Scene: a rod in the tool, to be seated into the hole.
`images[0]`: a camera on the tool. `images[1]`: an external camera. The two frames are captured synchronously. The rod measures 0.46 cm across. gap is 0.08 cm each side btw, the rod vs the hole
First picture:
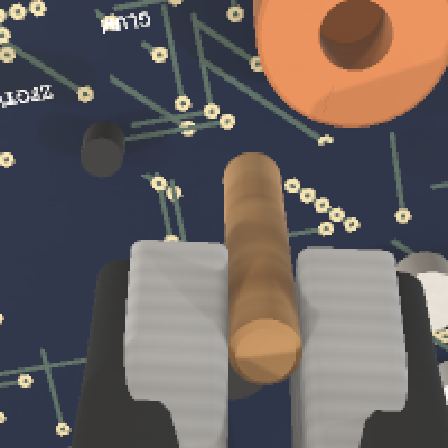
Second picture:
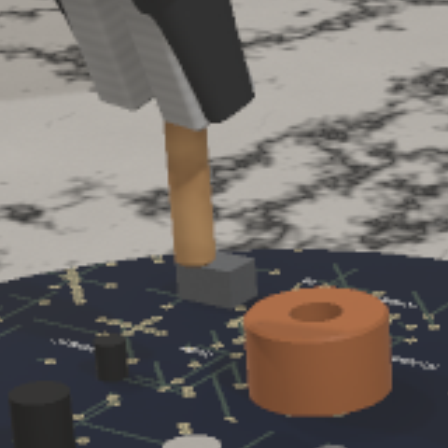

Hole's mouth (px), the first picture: (356, 35)
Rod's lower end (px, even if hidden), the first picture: (251, 176)
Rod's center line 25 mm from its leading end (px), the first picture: (262, 320)
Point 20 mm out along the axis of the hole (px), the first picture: (383, 115)
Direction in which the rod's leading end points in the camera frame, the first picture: [0.00, -0.41, 0.91]
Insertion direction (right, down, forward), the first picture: [0.00, -0.41, 0.91]
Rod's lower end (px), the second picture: (195, 261)
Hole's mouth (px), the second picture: (316, 312)
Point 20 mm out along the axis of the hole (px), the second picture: (305, 142)
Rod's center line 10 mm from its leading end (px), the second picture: (189, 176)
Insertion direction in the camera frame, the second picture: [0.03, 0.91, 0.40]
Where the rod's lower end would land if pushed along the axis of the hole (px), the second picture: (200, 320)
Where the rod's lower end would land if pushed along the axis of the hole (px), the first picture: (249, 146)

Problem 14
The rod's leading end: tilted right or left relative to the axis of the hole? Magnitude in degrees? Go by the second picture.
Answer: 0°

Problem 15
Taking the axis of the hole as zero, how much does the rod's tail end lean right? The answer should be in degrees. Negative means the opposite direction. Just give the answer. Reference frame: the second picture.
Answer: 0

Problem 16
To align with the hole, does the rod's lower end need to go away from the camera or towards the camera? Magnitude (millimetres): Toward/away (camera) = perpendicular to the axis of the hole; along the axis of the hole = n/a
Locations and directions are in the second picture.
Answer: 0 mm
